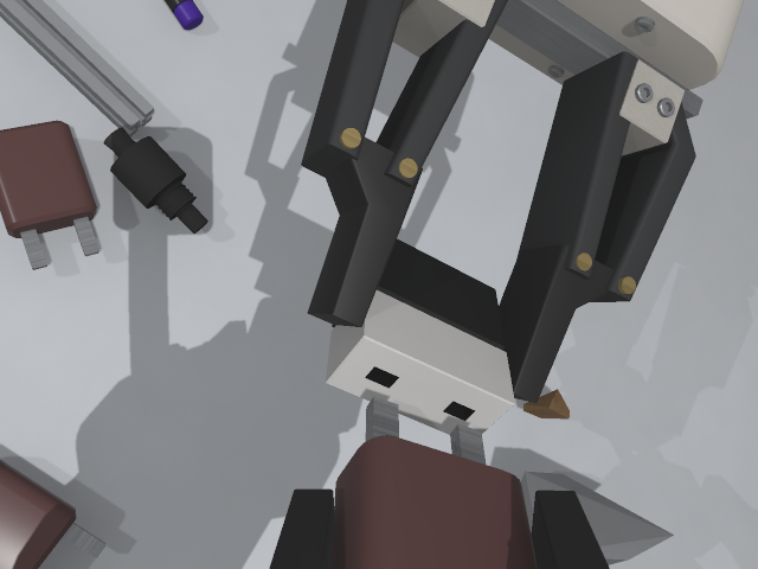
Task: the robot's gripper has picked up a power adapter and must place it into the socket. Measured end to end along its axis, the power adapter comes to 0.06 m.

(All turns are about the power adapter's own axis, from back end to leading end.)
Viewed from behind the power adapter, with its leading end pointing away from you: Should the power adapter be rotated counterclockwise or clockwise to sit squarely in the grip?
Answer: Counterclockwise
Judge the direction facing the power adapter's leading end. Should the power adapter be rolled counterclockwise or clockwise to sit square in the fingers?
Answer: Clockwise
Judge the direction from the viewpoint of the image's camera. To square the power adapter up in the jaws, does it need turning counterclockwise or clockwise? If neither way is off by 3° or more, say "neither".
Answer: Counterclockwise
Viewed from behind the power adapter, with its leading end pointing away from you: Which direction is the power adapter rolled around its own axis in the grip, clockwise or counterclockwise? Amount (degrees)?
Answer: Clockwise, 26.2°
